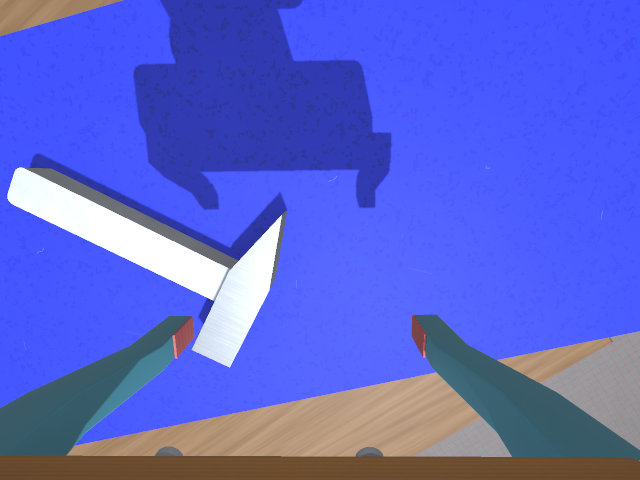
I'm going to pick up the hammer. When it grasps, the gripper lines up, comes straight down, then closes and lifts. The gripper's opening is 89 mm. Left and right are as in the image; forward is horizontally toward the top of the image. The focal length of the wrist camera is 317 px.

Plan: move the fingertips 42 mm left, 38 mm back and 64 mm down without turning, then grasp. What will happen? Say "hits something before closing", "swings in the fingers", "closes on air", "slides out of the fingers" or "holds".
closes on air

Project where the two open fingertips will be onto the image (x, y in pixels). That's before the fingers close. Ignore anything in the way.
(173, 334) and (313, 334)

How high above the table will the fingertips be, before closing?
33 mm

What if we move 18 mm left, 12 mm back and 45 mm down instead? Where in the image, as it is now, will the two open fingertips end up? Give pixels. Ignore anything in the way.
(196, 308) and (355, 307)

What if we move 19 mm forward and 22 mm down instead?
(209, 267) and (401, 266)

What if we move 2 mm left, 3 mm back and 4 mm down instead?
(193, 328) and (404, 327)

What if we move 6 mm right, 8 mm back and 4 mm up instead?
(206, 350) and (428, 349)

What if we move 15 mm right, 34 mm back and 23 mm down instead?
(247, 368) and (426, 367)

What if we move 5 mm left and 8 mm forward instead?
(179, 308) and (399, 307)

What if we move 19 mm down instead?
(210, 307) and (400, 306)
